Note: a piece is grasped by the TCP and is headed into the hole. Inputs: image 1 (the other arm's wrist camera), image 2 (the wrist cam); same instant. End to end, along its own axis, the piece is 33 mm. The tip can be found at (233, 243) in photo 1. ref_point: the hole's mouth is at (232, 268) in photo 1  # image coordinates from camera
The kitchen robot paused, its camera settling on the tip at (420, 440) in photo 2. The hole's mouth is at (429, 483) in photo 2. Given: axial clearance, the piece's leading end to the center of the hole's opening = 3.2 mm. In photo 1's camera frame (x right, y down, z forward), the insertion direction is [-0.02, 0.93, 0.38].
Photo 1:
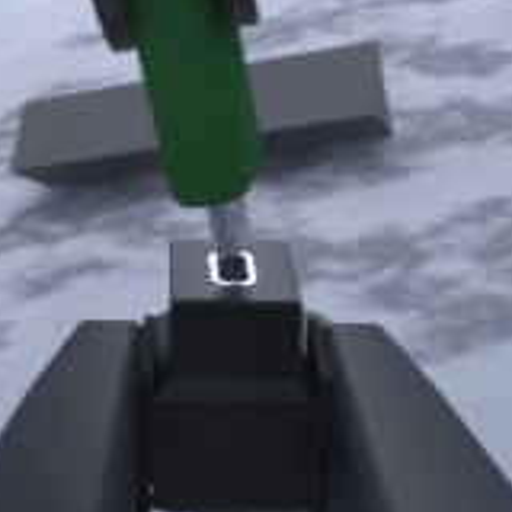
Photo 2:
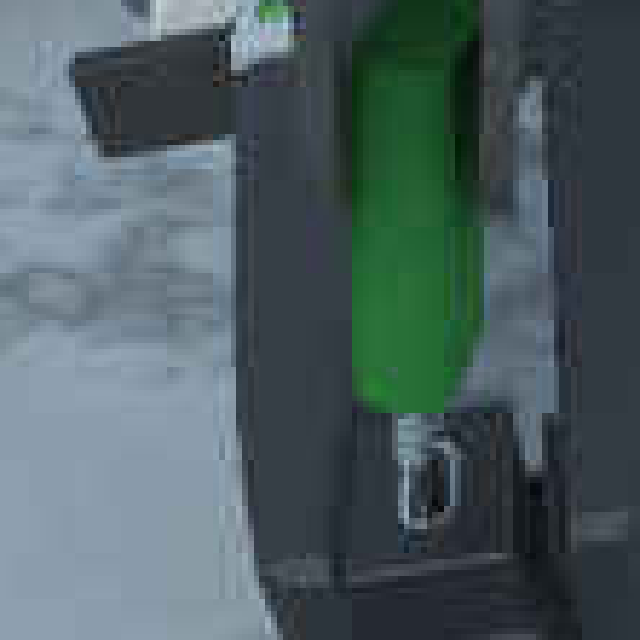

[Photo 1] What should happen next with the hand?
Tilt the piece's back end 13° right and 4° to the far side, pivoting on its tip. Roll it 13° counterclockwise, as seen from its back end. Move the piece 1.5 mm to the far side. Then guide it straight in.
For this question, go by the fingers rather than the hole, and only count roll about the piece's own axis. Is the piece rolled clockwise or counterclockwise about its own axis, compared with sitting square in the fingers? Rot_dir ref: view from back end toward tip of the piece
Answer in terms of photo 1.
clockwise
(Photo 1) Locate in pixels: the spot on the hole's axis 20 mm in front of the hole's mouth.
(237, 74)
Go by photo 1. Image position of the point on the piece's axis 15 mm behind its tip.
(203, 102)
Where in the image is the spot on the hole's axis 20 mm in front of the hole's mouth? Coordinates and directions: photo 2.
(366, 273)
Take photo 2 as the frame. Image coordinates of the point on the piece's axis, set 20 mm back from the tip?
(420, 209)
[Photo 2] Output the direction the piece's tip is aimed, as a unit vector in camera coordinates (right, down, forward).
[-0.01, 0.84, 0.54]
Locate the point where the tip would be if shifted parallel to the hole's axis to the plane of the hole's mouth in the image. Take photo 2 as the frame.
(429, 471)
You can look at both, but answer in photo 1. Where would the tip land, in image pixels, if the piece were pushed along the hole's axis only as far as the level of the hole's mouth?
(232, 273)
